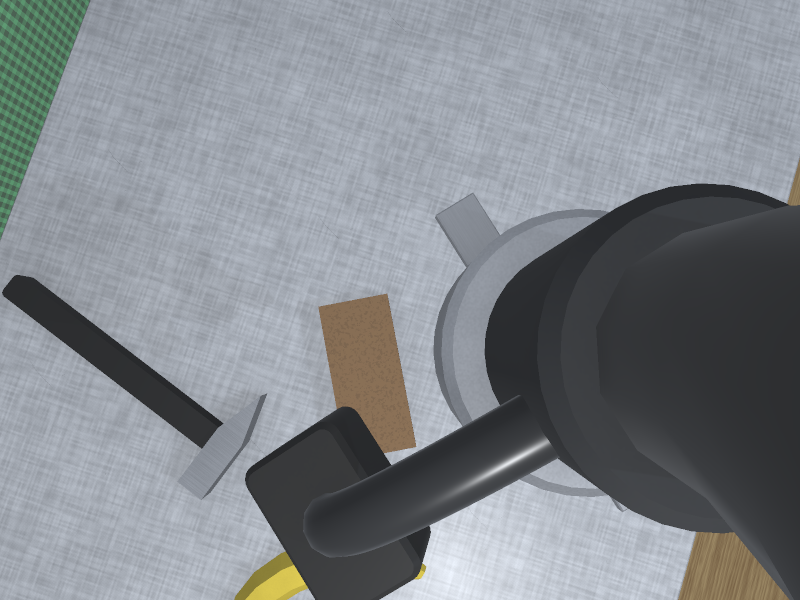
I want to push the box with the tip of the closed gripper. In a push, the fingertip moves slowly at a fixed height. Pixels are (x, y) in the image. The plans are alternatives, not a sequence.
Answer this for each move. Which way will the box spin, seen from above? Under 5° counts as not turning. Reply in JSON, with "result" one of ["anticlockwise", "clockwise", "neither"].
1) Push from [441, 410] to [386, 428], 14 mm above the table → {"result": "clockwise"}
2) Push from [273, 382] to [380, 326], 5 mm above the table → {"result": "clockwise"}
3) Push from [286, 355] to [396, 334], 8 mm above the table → {"result": "clockwise"}
